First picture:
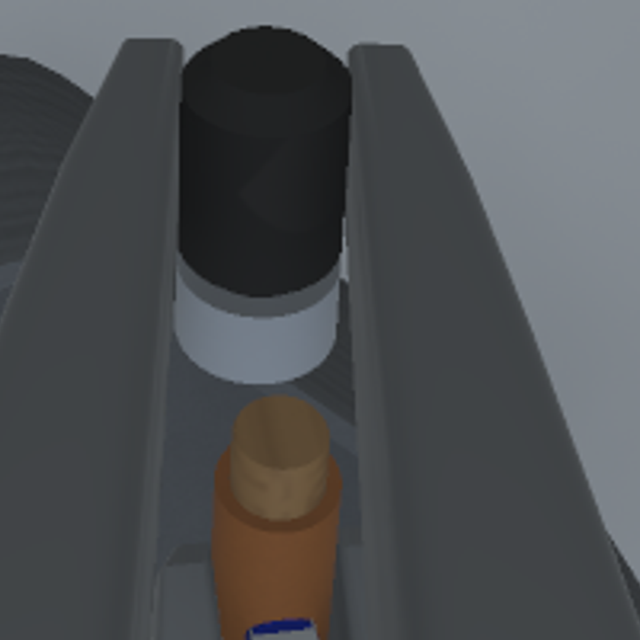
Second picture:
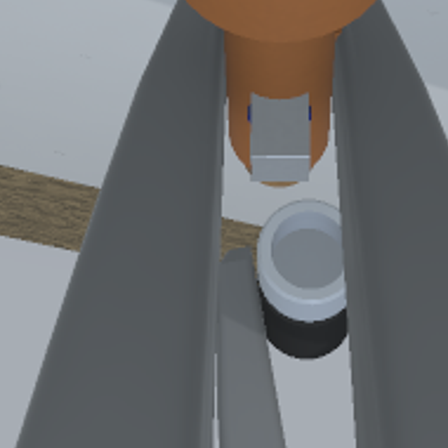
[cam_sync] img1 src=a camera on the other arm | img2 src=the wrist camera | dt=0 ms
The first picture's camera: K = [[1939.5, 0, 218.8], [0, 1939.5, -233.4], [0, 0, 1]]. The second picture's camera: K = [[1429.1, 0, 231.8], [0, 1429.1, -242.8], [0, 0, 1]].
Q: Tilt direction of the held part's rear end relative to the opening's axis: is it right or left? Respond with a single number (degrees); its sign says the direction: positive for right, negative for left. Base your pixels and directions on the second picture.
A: 0
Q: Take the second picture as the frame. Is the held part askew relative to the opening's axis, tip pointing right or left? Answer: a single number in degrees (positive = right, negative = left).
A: 0
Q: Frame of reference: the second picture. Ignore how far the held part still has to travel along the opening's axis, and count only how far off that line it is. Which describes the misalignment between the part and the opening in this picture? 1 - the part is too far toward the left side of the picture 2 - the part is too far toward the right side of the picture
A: 1
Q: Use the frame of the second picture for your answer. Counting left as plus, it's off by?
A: 3.8 mm
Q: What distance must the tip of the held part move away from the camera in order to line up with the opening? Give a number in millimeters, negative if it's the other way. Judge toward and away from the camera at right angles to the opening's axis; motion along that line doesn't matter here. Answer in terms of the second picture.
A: -4.6
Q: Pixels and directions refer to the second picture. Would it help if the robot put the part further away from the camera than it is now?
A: No
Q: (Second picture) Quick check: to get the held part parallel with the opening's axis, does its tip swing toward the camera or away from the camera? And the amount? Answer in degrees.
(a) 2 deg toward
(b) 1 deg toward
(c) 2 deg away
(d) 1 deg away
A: c
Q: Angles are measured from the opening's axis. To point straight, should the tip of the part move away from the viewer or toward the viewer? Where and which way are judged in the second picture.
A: away
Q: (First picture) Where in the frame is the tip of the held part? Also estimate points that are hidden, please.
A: [281, 431]
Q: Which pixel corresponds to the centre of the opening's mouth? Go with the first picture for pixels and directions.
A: [255, 328]
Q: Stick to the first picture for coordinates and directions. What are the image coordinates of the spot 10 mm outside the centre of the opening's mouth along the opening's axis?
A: [250, 428]
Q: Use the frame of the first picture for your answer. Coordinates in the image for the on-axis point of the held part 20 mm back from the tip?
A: [270, 597]
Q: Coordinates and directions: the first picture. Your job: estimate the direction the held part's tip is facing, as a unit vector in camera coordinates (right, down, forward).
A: [0.03, -0.87, -0.49]
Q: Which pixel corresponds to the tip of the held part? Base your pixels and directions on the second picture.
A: [278, 153]
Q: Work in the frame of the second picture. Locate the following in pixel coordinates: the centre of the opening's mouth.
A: [309, 249]
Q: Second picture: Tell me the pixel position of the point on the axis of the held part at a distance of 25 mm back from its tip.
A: [279, 36]
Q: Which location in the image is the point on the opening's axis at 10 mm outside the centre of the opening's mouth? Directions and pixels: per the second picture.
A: [311, 217]
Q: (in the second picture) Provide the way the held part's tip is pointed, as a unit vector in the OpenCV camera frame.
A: [0.02, 0.64, 0.77]
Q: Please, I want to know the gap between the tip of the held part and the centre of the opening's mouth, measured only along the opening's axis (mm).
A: 15.7 mm
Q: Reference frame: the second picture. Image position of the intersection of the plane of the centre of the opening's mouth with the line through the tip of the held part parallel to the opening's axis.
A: [278, 207]
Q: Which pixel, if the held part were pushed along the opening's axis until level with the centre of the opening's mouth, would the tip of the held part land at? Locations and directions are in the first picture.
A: [290, 279]
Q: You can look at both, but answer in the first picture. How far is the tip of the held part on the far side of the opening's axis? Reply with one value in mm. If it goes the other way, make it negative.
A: 5.4
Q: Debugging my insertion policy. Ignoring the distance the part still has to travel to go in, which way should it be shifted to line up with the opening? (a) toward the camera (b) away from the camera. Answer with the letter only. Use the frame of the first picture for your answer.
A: a
